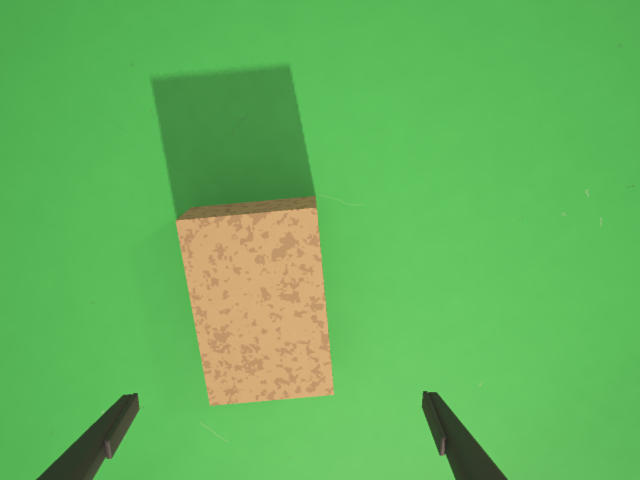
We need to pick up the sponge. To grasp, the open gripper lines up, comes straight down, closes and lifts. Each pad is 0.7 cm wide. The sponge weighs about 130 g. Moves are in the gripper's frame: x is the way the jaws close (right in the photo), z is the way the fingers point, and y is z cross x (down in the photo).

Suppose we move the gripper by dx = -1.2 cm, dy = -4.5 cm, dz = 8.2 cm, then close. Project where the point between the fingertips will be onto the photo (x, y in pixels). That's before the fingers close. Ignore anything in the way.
(266, 214)

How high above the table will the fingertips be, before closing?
0.9 cm

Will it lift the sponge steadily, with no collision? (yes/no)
yes

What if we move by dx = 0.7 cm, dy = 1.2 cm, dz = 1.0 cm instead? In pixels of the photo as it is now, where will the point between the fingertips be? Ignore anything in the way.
(301, 411)

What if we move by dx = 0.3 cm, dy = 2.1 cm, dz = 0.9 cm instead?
(293, 434)

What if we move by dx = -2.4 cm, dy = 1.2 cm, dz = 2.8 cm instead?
(226, 382)

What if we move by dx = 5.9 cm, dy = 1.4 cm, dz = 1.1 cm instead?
(442, 412)

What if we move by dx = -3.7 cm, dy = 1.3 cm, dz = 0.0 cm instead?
(176, 431)

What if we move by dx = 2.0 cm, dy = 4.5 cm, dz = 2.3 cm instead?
(336, 457)

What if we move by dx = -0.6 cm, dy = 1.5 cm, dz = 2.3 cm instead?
(270, 396)
